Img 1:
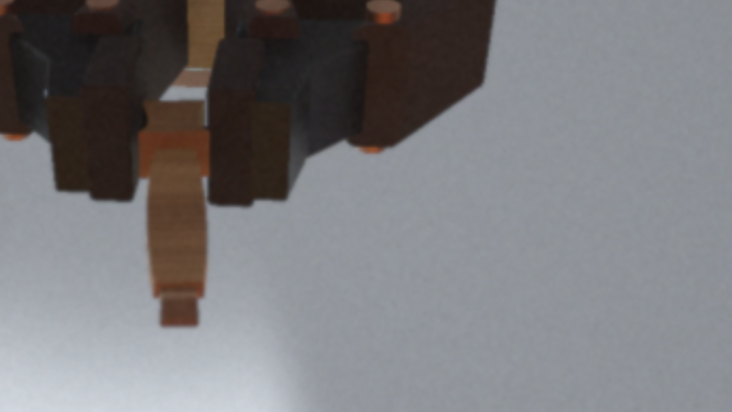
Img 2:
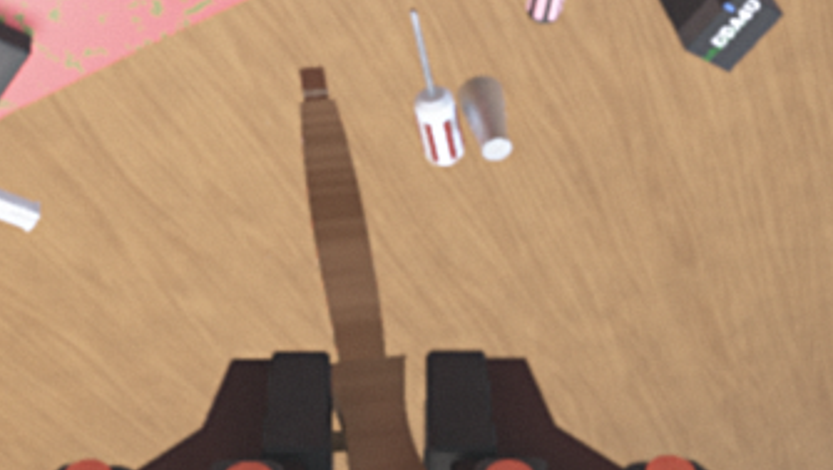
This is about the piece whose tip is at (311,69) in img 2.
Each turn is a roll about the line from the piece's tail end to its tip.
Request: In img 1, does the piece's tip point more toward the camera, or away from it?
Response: Toward
